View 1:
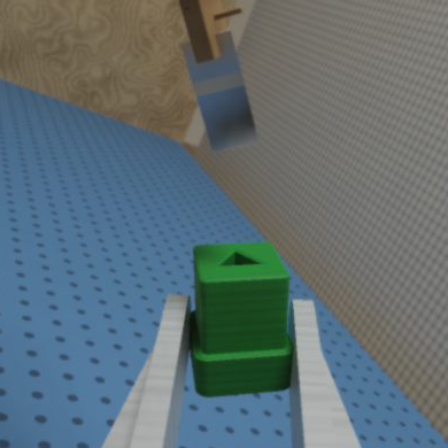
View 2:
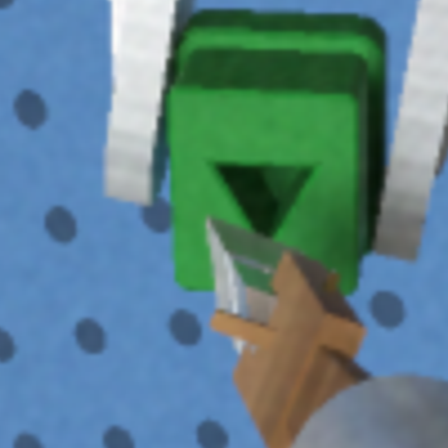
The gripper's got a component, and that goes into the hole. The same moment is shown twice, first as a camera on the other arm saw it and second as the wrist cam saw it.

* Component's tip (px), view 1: (239, 143)
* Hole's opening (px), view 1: (238, 259)
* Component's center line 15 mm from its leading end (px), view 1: (213, 49)
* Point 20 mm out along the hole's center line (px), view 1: (239, 151)
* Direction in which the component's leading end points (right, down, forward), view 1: [0.25, 0.84, 0.48]
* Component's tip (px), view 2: (242, 259)
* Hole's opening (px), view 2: (264, 195)
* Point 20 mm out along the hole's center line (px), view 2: (241, 271)
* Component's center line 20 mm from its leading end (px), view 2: (294, 350)
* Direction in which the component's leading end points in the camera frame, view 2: [-0.29, -0.49, 0.82]
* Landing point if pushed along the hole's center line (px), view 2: (266, 178)
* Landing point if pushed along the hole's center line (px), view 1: (238, 262)

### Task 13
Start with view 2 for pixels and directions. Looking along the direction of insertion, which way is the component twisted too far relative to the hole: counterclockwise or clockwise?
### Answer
clockwise

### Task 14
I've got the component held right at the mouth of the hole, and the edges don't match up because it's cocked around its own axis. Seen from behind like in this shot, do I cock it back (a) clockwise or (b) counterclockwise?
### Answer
b

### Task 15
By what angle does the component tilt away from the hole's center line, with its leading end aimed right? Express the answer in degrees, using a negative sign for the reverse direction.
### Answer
-15

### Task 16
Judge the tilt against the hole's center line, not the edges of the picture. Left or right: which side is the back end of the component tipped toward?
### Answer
Right

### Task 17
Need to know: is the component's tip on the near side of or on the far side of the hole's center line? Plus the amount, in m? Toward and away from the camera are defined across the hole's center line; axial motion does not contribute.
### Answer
0.0015 m to the near side

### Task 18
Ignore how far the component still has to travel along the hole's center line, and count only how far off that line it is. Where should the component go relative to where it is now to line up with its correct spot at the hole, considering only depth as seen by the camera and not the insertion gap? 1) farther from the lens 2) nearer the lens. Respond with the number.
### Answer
1

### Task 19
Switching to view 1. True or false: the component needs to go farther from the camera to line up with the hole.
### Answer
True

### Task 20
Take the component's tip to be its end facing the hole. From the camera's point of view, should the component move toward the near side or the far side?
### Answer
Toward the far side.
